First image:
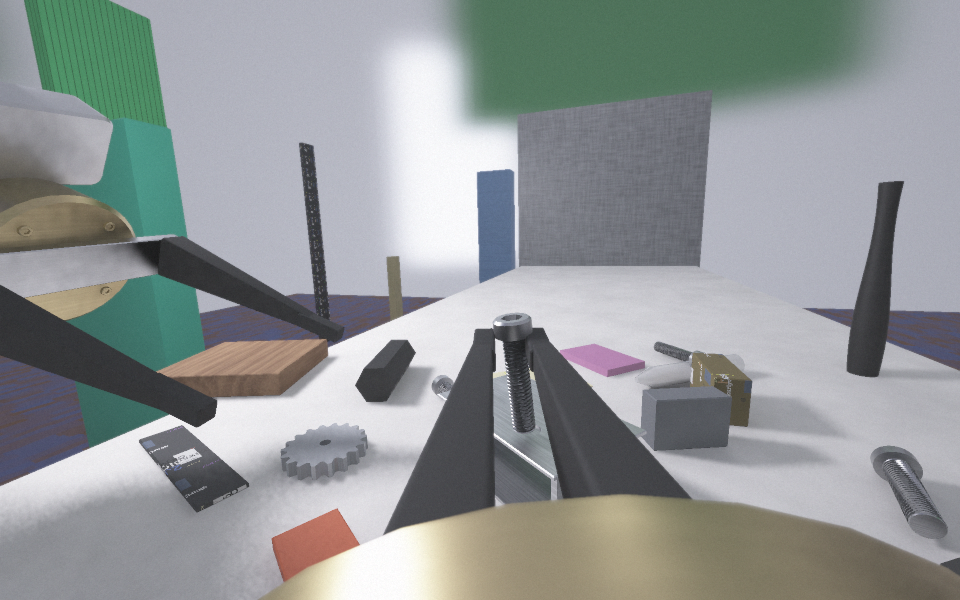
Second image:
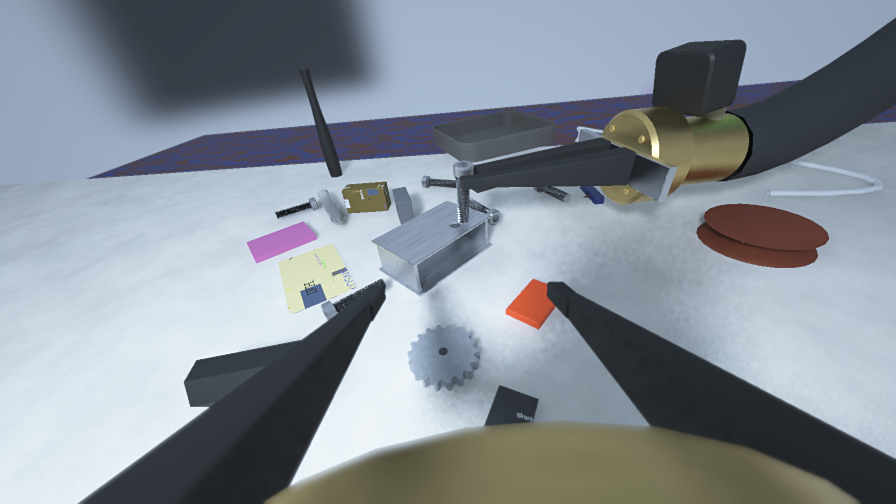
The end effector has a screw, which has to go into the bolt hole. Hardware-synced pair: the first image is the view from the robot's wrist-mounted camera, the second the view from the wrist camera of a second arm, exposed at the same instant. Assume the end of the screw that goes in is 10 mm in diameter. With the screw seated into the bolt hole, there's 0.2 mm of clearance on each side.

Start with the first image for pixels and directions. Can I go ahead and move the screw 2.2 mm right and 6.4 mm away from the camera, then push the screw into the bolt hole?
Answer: No. Tilt the screw's tail end 5° right and 4° away from the camera, pivoting on its tip. Then make that move, and push it straight in.
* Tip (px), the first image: (524, 427)
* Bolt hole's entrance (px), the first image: (529, 429)
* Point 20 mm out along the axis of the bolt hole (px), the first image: (529, 386)
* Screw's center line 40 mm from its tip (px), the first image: (514, 339)
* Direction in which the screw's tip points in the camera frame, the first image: [0.13, 0.97, 0.23]
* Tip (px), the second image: (462, 220)
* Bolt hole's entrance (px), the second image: (455, 224)
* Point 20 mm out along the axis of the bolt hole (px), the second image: (453, 203)
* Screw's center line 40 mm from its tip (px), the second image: (463, 176)
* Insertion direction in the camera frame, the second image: [0.11, 0.81, 0.58]
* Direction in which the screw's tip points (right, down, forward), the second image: [0.03, 0.76, 0.65]
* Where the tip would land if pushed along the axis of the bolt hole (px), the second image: (463, 225)
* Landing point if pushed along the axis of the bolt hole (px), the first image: (524, 436)
